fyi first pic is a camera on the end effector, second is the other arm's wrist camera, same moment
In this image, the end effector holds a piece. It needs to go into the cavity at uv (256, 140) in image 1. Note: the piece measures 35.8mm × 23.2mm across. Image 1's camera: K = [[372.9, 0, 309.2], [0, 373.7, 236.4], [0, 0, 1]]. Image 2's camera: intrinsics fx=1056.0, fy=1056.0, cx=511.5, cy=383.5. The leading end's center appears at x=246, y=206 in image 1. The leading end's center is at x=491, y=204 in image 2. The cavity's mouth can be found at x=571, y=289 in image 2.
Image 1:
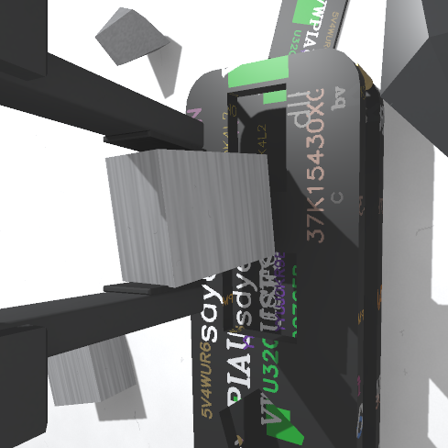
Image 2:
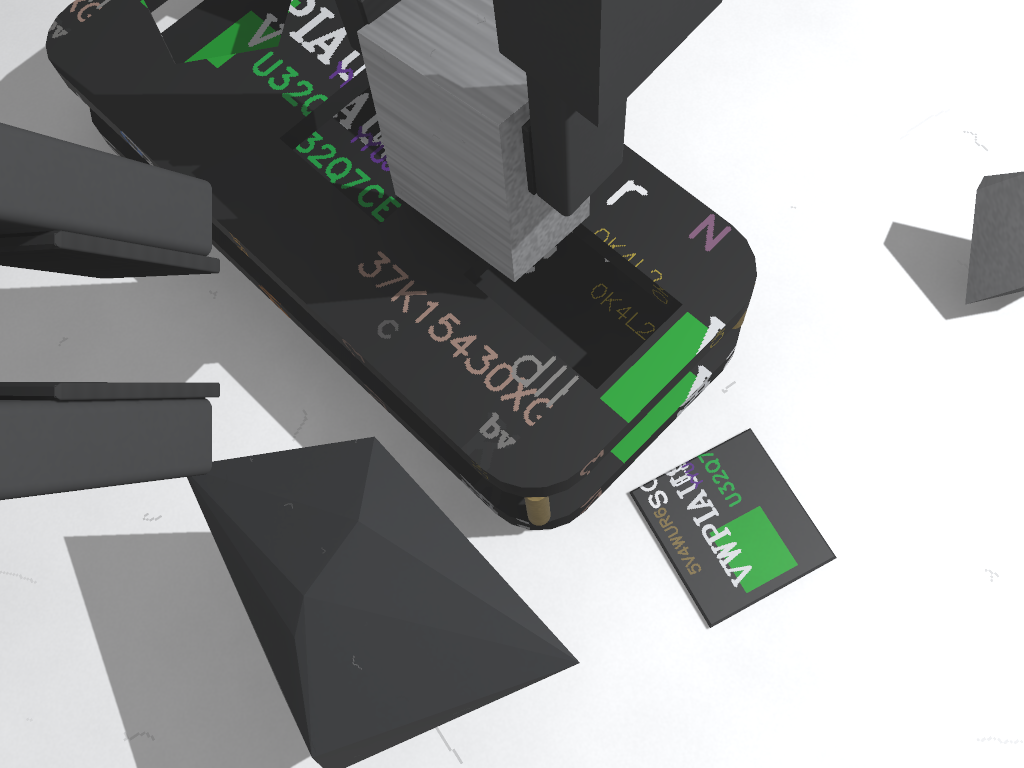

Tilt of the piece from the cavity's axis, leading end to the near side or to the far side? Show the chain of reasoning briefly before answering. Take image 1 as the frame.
Leading end at x=246, y=206
30 mm back along its center line: x=182, y=214
If it were straight, that would be at x=188, y=205
The difference has a component of 5.9 px to the far side
At about 2.53 px/mm, that's 5.9 / 2.53 = 2.3 mm
Its back end leans asin(2.3 / 30) = 4° that way, so its leading end points to the near side
Final answer: near side

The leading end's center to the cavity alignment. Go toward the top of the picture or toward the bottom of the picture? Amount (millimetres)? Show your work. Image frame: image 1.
Leading end at x=246, y=206, cavity at x=256, y=140
Gap along the axis ≈ 5.0 mm
Pushed straight in, it lands at x=253, y=206
Its miss has a component of 65.3 px toward the bottom of the picture
Scale that way ≈ 2.64 px/mm
Offset = 65.3 / 2.64 = 24.7 mm
Final answer: up, 24.7 mm
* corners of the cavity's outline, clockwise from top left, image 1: x=227, y=92, x=286, y=83, x=286, y=191, x=228, y=193
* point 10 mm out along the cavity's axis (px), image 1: x=240, y=136
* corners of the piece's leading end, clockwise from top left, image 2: x=395, y=194, x=470, y=134, x=589, y=215, x=514, y=282
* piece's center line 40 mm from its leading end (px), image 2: x=474, y=61
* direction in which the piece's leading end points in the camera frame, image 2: [0.06, 0.51, 0.86]
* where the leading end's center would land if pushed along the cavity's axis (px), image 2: x=493, y=217

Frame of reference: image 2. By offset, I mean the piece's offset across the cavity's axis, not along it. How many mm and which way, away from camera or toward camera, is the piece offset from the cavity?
19.6 mm away from the camera.
